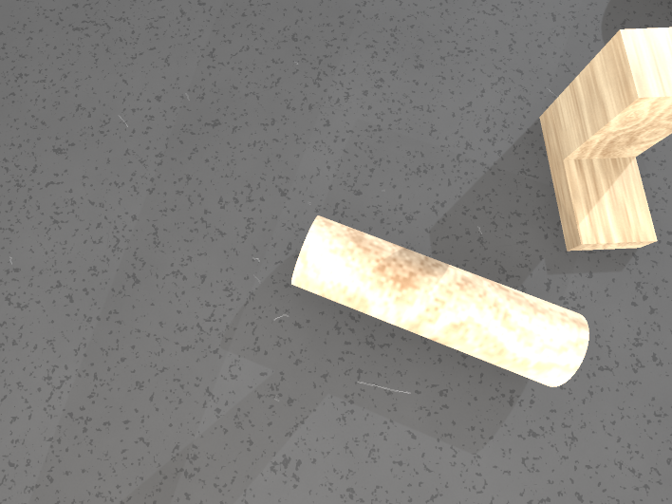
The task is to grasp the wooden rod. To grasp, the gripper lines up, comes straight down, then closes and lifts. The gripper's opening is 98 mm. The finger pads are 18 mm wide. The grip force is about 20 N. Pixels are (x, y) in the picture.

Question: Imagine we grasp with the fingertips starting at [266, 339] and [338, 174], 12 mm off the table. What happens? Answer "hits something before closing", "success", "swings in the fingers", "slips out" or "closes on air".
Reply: success
